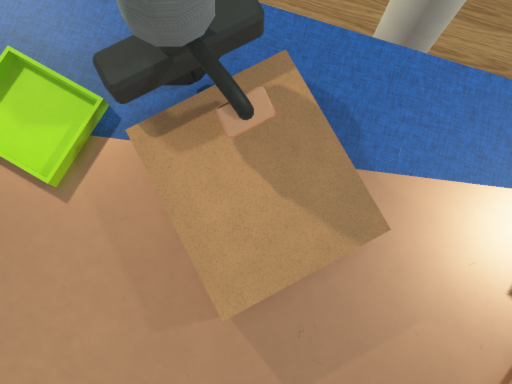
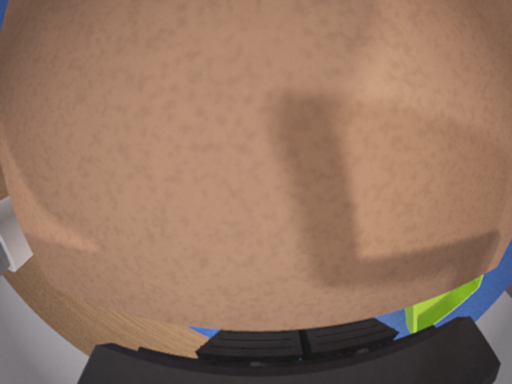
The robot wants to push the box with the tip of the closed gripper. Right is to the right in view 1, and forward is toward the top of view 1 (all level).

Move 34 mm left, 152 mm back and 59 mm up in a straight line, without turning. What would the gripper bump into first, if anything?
The box
